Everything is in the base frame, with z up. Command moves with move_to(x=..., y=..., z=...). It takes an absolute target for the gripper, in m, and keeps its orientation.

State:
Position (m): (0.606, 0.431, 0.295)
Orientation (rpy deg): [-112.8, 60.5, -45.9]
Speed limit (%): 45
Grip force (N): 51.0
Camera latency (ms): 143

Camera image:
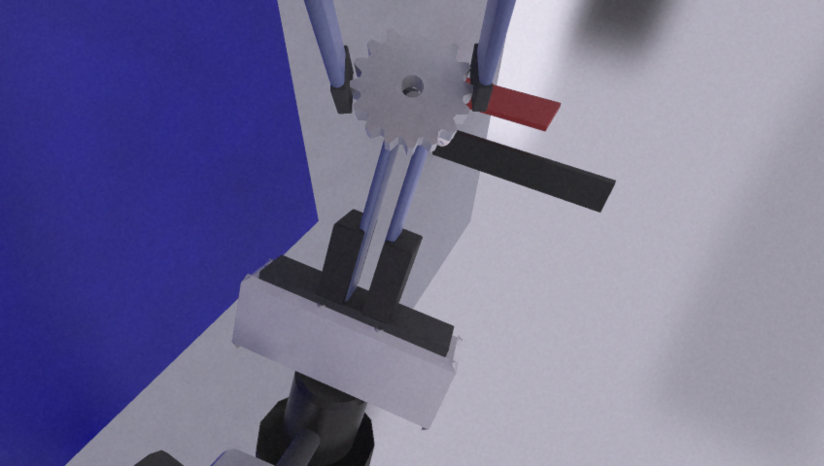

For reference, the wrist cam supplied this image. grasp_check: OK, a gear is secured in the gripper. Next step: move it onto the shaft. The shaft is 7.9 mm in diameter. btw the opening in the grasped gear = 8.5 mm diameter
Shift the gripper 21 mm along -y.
move_to(x=0.606, y=0.410, z=0.295)
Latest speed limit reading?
45%
